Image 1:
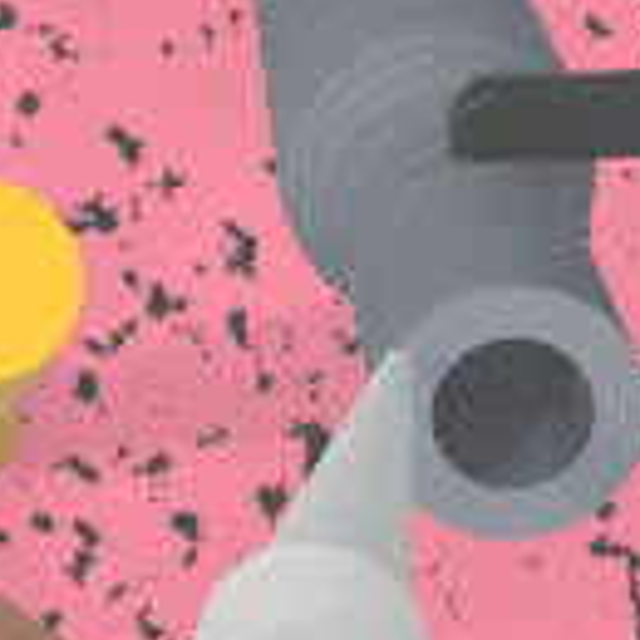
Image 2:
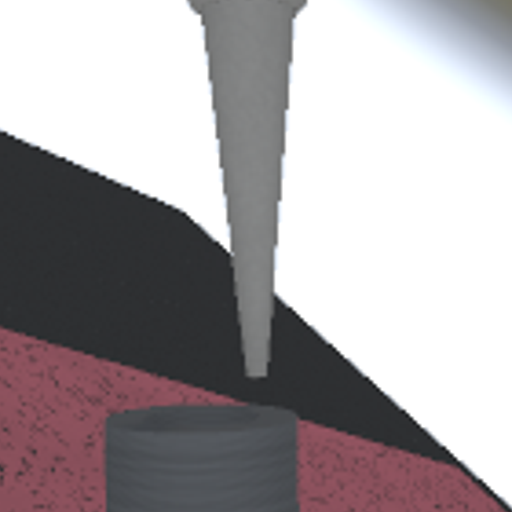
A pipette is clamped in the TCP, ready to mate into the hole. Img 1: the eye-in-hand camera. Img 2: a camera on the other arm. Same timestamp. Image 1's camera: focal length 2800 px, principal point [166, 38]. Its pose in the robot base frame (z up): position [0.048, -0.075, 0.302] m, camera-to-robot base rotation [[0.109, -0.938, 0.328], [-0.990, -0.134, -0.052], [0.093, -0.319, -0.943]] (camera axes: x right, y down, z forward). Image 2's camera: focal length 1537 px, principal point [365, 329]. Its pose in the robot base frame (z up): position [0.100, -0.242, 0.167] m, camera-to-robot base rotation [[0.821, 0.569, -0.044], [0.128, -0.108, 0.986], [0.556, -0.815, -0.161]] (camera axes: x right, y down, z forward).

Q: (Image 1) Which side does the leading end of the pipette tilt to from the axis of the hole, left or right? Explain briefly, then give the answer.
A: Leading end at [397, 362]
30 mm back along its center line: [331, 590]
If it were straight, that would be at [446, 585]
The difference has a component of 113.1 px left
At about 19.41 px/mm, that's 113.1 / 19.41 = 5.8 mm
Its rear end leans asin(5.8 / 30) = 11° that way, so its leading end points right
Answer: right
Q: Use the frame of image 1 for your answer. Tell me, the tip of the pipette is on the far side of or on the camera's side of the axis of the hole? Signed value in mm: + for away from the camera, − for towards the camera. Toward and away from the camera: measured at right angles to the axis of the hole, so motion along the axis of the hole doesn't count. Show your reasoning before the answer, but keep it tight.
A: Image 1: leading end at [397, 362], hole at [513, 414]
Image 2: leading end at [256, 376], hole at [201, 417]
Let g be the gap along the axis, d the offset away from image 1's camera, and s the offset to the right in image 1
s ≈ -6.1 mm
In image 1 it looks -5.0 mm out along the axis: 0.41 g + 0.91 d + 0.04 s = -5.0
In image 2 it looks 3.7 mm out along the axis: 0.99 g - 0.03 d - 0.15 s = 3.7
Solving: g = 2.6 mm, d = -6.4 mm
Answer: -6.4
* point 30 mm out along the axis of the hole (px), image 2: [194, 78]
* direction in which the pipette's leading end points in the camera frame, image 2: [0.03, 0.99, -0.10]
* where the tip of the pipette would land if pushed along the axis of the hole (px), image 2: [257, 404]
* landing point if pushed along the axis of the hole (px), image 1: [394, 346]
